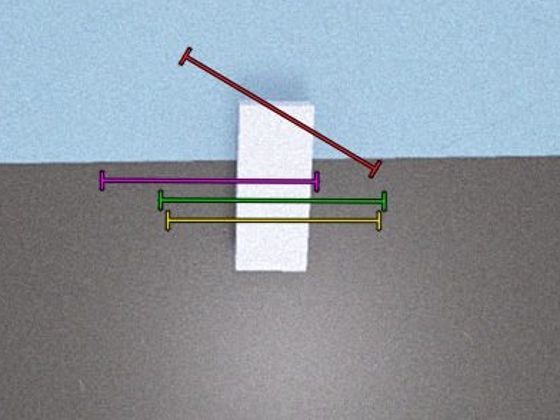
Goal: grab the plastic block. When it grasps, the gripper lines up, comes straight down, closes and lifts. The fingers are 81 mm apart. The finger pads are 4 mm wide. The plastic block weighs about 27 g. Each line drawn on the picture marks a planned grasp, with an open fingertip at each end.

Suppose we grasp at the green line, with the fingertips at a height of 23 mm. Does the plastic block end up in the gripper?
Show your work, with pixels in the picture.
Open fingertips: (160, 200) and (384, 201)
Way in: clear.
Between the pads: nothing. They close 4 mm short of it.
Answer: No.
